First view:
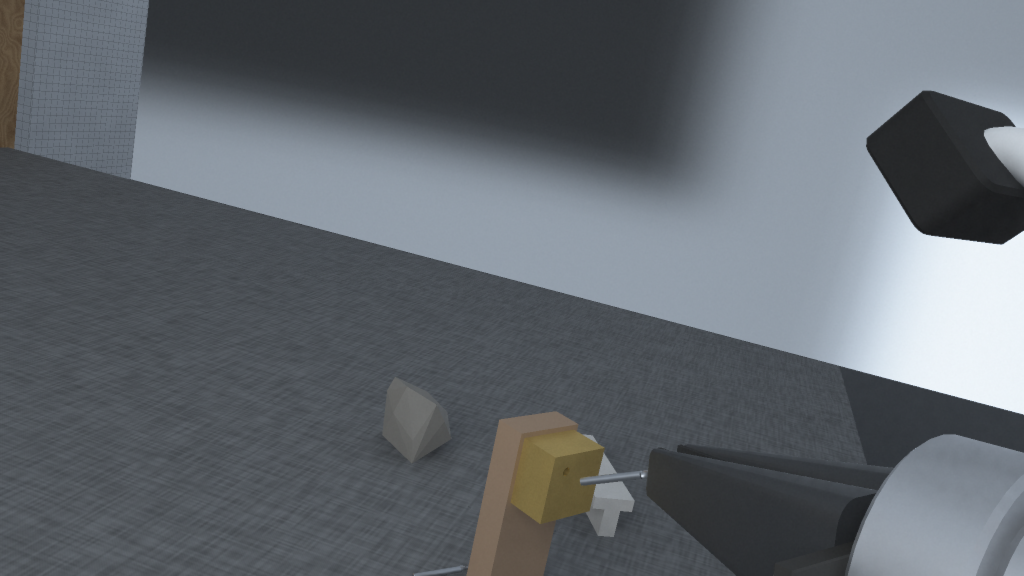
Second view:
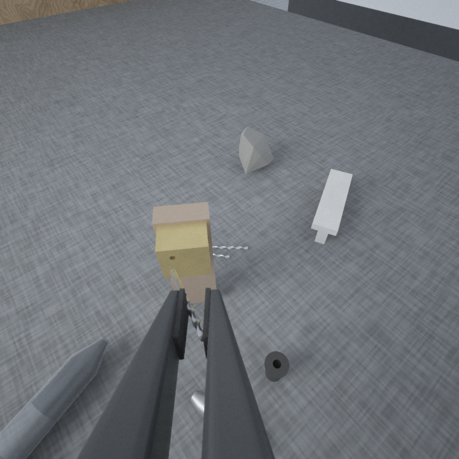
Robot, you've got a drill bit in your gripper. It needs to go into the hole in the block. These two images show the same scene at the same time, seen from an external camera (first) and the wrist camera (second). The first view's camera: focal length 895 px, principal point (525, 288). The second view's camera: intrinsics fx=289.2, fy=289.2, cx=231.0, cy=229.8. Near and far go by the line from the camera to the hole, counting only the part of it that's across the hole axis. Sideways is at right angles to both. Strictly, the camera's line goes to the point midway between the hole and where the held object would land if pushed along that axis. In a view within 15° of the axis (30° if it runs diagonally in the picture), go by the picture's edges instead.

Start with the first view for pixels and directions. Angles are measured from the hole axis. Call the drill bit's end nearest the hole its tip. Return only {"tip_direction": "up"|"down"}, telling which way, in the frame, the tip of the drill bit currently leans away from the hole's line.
{"tip_direction": "down"}
